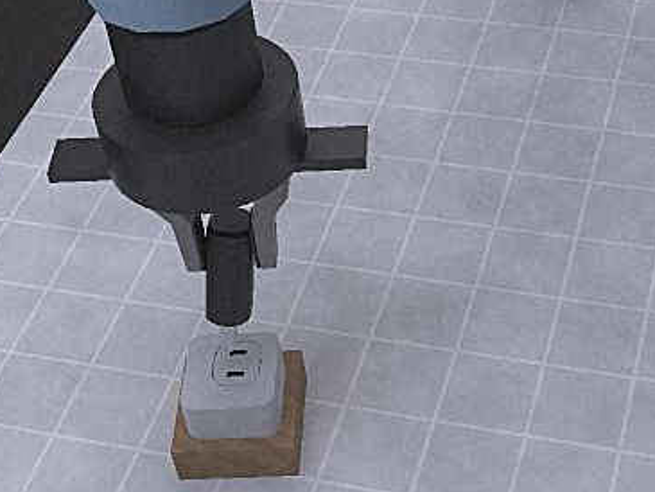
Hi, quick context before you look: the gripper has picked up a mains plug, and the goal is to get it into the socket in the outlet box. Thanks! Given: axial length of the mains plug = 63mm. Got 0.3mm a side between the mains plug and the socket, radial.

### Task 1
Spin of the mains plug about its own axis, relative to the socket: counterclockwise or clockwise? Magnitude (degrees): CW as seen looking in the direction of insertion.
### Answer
0°
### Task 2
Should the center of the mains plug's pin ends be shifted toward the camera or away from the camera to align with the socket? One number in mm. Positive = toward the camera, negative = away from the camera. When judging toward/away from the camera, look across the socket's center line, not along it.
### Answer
5.4
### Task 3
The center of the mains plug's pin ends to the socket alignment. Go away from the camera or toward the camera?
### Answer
Toward
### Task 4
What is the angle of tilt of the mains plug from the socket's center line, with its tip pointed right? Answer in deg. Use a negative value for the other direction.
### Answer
-13
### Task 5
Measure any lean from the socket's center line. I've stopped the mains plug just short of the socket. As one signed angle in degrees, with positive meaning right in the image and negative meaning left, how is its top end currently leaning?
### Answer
13°
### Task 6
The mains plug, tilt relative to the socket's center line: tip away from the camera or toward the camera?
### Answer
Toward
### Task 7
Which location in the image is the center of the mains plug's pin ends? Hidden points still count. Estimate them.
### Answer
(228, 342)
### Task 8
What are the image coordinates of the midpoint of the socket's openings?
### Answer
(237, 363)
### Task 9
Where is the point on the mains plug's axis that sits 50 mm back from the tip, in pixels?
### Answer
(230, 246)
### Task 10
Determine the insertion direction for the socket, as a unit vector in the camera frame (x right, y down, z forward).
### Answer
[0.06, 0.71, 0.71]
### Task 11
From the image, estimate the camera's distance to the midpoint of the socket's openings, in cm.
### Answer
66.7 cm
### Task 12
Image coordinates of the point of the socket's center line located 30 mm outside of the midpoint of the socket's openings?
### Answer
(226, 319)
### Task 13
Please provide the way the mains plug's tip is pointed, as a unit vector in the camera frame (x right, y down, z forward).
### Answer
[-0.09, 0.88, 0.47]
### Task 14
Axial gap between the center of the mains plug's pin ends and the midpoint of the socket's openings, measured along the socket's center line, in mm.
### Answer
8.9 mm
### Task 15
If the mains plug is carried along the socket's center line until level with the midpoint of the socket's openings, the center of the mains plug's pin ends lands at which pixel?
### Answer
(231, 355)
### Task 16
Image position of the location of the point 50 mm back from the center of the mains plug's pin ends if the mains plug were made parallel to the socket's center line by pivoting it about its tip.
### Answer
(209, 266)
